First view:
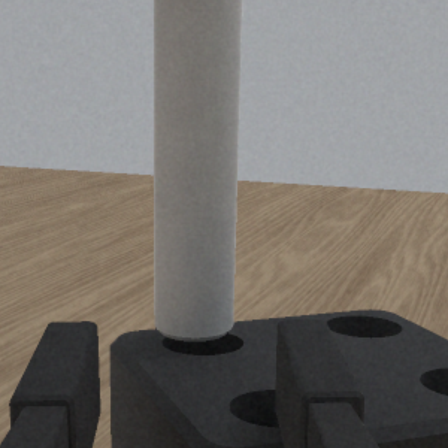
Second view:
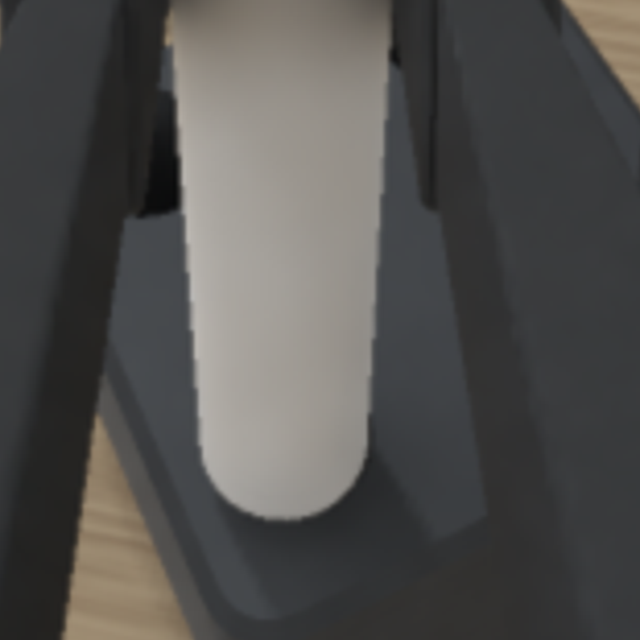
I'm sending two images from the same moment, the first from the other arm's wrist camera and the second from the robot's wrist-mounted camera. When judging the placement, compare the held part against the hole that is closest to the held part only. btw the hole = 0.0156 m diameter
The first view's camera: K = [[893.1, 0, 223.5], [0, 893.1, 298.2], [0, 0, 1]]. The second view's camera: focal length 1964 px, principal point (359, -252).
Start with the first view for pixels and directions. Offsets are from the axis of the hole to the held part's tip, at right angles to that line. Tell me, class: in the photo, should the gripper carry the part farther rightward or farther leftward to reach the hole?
It should carry it farther rightward.
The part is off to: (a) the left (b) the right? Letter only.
a
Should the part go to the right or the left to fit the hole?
It should go to the right.
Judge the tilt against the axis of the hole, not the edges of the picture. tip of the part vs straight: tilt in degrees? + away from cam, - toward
+4°
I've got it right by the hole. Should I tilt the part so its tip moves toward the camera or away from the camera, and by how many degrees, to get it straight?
Tip toward the camera, 4°
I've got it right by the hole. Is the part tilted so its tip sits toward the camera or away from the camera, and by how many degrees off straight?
Tip away from the camera, 4°
